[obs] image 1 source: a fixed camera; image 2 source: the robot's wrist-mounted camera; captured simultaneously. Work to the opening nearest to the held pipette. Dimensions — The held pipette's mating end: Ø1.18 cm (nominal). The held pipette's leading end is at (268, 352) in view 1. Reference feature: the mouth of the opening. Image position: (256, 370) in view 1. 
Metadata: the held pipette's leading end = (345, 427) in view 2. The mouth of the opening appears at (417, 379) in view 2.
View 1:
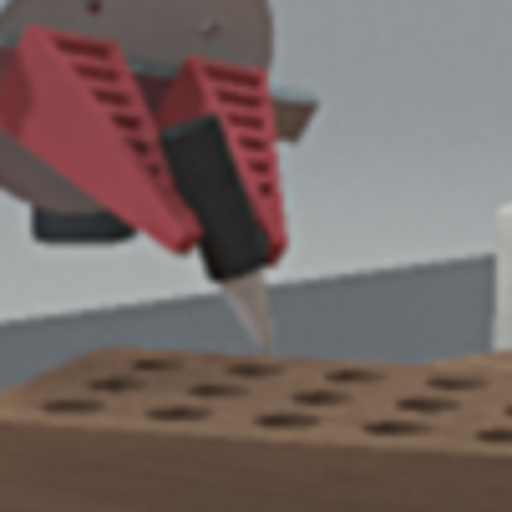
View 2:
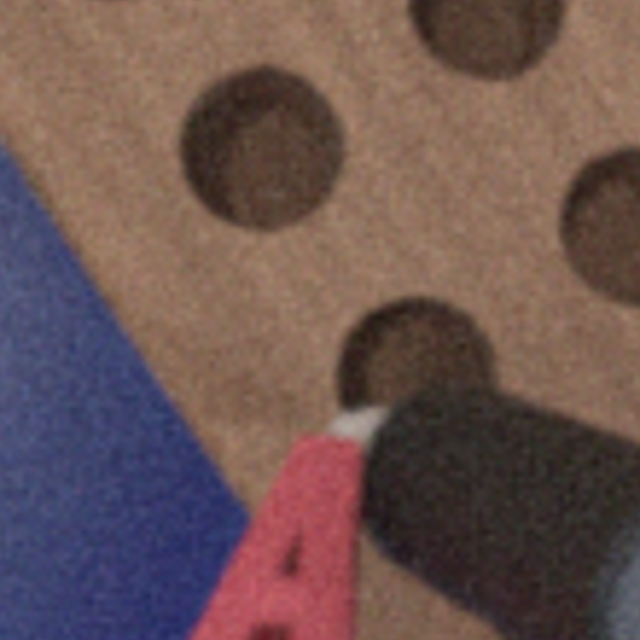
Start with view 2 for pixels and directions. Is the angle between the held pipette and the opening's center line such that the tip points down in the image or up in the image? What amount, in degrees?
Up, 9.8°
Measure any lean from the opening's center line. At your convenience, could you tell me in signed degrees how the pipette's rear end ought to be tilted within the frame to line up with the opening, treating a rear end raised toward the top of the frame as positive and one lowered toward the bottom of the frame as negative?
+9.8°
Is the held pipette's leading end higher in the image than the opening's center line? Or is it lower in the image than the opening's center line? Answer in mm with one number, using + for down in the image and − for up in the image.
4
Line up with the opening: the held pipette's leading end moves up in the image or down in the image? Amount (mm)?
Up, 4 mm
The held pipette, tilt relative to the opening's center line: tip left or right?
Left
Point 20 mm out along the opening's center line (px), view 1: (255, 284)
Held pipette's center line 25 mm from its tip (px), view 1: (232, 252)
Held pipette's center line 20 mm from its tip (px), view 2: (447, 478)
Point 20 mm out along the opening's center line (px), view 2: (458, 378)
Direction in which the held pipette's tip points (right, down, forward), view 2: [-0.47, -0.10, 0.88]
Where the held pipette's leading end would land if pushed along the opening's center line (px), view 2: (342, 426)
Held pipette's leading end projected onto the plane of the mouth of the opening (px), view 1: (268, 364)
